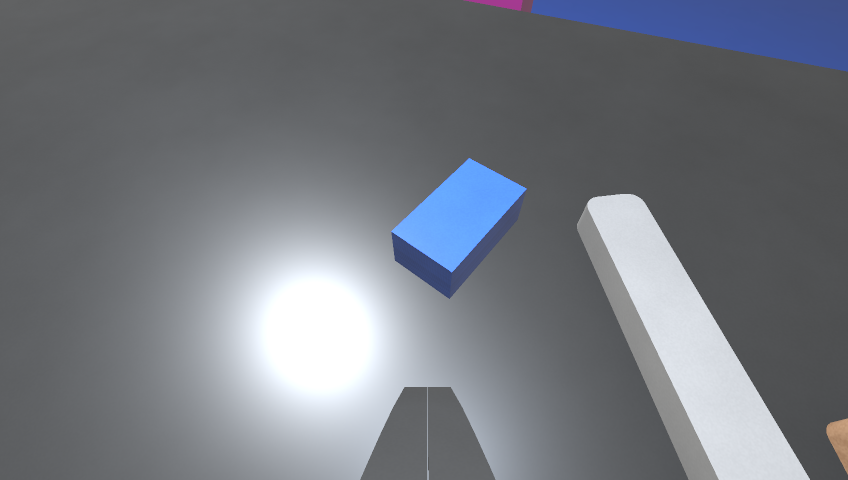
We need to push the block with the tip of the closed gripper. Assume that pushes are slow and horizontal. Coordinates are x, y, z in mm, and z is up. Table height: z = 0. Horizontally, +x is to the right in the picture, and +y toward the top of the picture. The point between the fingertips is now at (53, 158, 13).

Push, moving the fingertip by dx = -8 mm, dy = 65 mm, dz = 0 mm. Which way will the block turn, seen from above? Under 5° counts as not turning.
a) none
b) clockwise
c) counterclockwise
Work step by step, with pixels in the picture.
The push goes from (427, 394) to (406, 229).
In the picture, it goes mostly up.
The center of mass is at (459, 225). Projected to the push's height, it's at (460, 221).
The push's line passes left of the center of mass.
Pushing up, left of the center of mass, turns it clockwise.
Answer: b
